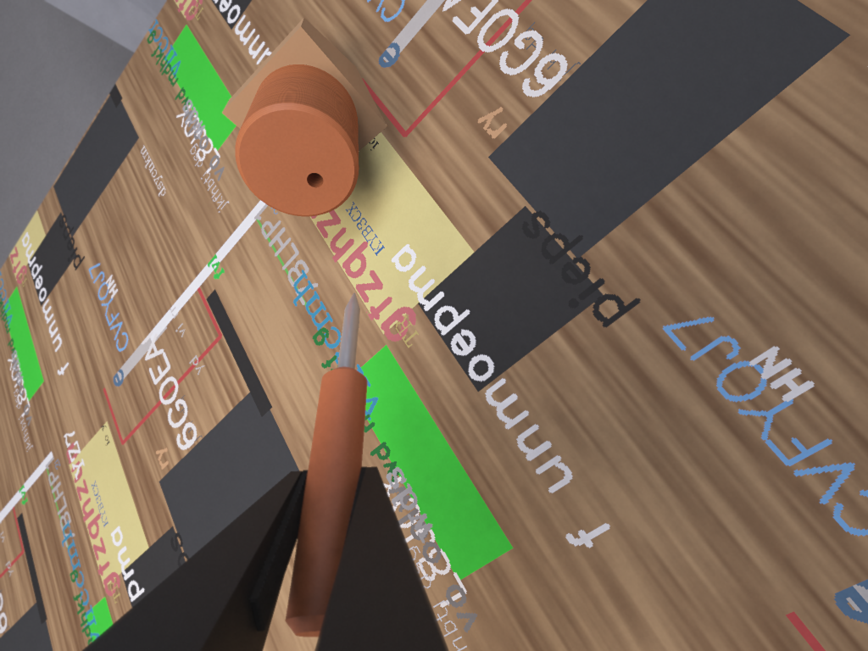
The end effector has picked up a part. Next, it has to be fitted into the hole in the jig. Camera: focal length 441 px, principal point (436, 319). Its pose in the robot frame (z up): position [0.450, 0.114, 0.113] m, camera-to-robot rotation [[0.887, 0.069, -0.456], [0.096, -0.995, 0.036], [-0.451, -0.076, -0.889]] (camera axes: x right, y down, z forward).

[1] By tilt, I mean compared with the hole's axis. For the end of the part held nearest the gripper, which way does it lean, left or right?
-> left

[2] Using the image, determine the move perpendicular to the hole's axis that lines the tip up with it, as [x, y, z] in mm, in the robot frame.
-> [-2.8, 11.4, 18.6]

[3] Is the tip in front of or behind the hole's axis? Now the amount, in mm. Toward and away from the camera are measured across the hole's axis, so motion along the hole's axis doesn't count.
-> behind, 17.3 mm

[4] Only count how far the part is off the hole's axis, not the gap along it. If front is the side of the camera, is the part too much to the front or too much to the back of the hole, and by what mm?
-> Too much to the back, 17.3 mm.

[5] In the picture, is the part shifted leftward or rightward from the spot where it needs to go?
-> It's shifted rightward.

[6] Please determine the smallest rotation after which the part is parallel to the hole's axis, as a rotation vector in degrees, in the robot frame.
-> [-1, 3, 5]

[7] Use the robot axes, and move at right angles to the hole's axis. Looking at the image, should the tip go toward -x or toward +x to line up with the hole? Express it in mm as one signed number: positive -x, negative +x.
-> 2.8

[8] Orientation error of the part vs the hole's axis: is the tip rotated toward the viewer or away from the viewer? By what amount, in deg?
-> toward, 4°

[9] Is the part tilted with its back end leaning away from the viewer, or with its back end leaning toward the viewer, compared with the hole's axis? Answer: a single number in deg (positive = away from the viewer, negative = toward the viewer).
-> 4
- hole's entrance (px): (315, 180)
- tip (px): (354, 293)
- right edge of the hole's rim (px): (323, 181)
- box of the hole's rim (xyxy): [306, 172, 323, 187]
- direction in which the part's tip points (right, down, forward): [-0.05, -0.75, 0.66]
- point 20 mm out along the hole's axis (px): (311, 213)
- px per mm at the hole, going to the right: 3.2
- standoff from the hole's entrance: 34.3 mm
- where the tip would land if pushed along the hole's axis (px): (354, 229)
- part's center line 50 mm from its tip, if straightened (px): (354, 442)
